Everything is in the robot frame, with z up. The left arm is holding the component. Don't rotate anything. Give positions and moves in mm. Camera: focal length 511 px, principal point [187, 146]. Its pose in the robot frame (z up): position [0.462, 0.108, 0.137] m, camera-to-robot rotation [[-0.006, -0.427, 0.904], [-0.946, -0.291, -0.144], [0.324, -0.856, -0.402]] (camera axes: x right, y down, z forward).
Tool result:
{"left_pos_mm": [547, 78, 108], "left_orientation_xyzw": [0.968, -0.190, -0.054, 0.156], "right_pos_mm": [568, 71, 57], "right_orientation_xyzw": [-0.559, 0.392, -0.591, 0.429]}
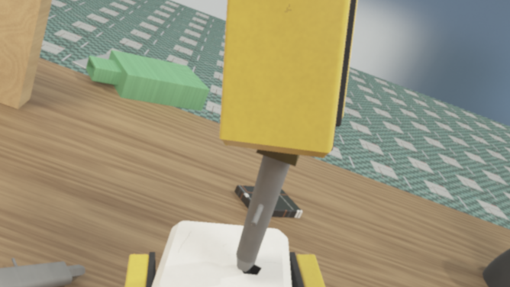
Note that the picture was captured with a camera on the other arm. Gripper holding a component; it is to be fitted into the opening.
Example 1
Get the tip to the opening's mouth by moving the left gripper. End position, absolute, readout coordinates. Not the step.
[547, 76, 108]

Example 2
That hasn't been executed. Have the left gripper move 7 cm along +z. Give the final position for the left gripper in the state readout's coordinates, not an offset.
[547, 78, 178]
